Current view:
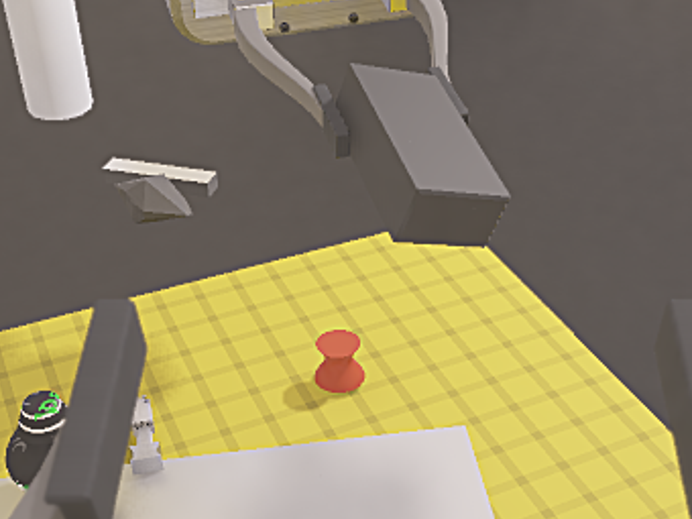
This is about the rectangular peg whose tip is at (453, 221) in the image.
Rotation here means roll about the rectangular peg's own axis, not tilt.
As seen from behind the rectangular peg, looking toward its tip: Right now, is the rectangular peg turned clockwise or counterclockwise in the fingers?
counterclockwise
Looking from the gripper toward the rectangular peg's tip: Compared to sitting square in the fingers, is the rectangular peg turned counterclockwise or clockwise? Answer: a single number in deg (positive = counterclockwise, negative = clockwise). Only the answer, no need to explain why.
18
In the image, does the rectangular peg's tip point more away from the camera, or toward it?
toward
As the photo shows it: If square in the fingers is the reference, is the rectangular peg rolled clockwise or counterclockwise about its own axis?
clockwise
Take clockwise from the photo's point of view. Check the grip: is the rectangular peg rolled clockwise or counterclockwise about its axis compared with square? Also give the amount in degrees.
clockwise, 18°
